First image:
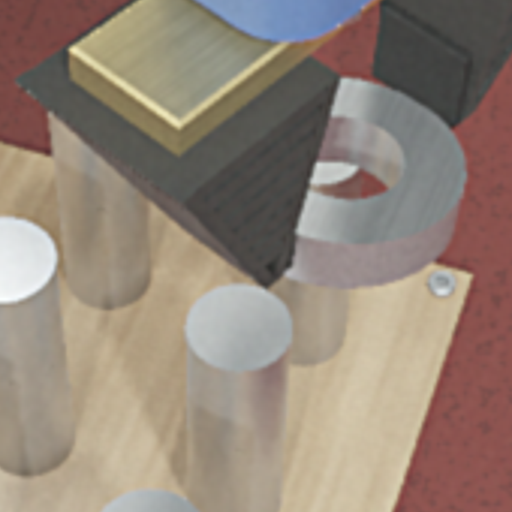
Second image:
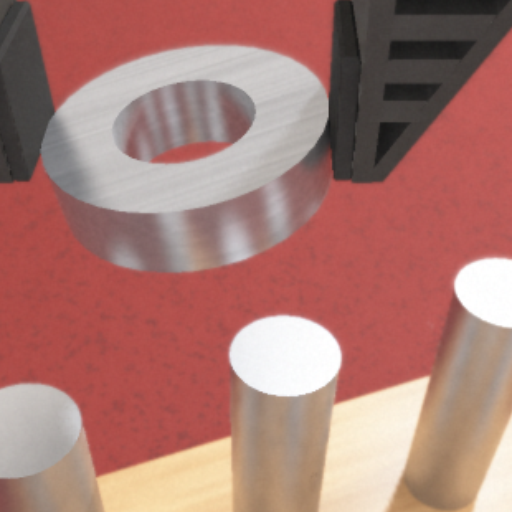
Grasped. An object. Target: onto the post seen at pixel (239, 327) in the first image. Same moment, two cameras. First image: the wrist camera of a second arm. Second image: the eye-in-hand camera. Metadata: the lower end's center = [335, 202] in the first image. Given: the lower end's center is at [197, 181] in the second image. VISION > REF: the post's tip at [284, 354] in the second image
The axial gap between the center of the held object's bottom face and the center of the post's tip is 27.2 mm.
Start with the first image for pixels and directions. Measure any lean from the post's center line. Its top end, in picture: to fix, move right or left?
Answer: left
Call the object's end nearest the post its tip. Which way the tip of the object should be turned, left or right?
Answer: It should be turned to the right.
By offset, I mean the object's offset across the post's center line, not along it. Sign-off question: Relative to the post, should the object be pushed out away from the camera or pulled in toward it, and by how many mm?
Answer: In toward the camera, 6.0 mm
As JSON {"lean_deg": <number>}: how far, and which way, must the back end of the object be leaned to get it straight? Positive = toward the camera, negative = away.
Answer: {"lean_deg": 8}
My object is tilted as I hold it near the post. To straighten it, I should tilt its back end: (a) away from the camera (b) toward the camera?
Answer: b
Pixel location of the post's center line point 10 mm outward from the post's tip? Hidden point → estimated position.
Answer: [240, 292]
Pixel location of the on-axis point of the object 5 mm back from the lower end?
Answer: [339, 179]
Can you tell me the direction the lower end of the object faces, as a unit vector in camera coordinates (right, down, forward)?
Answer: [-0.11, 0.67, 0.74]
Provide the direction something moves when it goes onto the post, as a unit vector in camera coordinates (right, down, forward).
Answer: [-0.04, 0.57, 0.82]
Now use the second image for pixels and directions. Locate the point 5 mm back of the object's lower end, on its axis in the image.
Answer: [190, 150]
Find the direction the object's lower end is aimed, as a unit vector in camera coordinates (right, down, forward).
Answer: [0.12, 0.61, 0.79]
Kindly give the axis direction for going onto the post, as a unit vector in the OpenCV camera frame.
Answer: [-0.02, 0.64, 0.77]
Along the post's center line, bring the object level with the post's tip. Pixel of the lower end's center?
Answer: [204, 319]
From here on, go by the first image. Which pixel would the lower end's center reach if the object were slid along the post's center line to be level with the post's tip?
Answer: [326, 304]
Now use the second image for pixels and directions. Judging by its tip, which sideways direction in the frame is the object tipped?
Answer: Right
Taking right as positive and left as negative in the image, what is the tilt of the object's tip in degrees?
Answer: 8°
